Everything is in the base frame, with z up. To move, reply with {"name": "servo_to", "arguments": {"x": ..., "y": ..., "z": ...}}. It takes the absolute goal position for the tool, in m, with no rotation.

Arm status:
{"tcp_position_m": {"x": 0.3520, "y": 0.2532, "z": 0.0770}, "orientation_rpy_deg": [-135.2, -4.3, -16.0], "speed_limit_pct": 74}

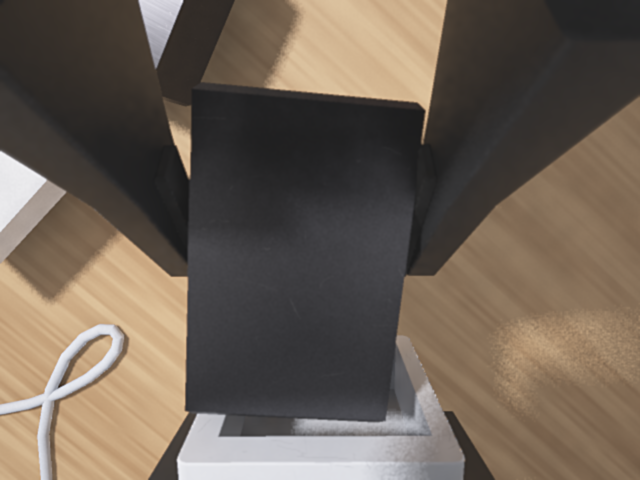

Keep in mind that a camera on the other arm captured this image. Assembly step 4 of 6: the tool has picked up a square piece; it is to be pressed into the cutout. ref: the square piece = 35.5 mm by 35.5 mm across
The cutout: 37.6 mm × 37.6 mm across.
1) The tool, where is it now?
{"x": 0.3520, "y": 0.2532, "z": 0.0770}

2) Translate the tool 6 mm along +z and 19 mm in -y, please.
{"name": "servo_to", "arguments": {"x": 0.3520, "y": 0.2342, "z": 0.0830}}
